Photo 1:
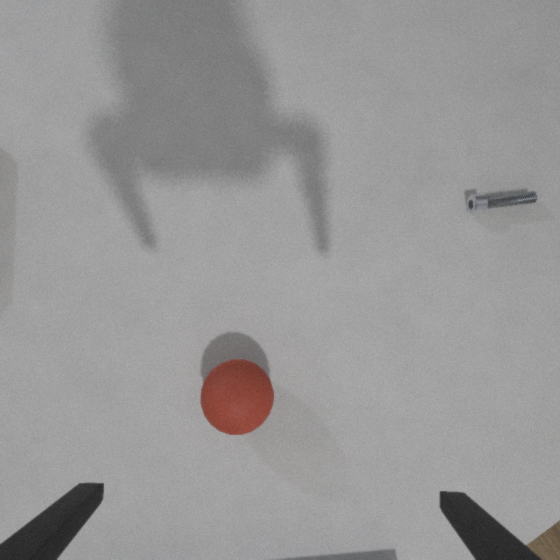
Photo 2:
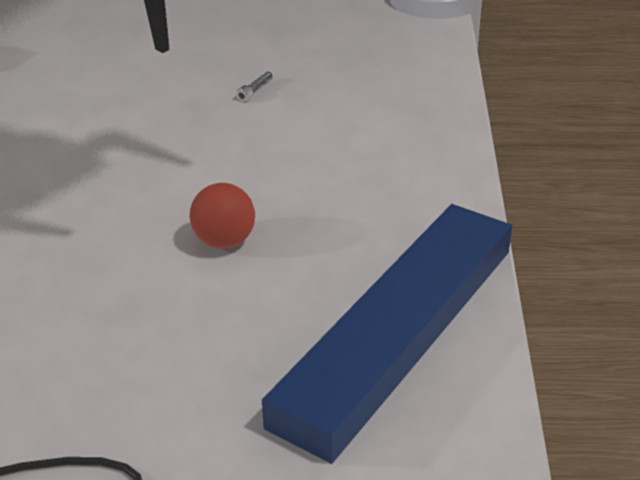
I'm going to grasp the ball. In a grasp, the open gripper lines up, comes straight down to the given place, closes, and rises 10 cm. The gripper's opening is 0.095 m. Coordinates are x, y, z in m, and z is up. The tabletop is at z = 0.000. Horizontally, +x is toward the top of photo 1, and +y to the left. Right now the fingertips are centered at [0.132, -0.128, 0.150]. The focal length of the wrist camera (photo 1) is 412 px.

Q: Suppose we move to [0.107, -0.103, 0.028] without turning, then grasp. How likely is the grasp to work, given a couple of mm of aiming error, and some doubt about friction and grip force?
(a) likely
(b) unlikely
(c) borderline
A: b
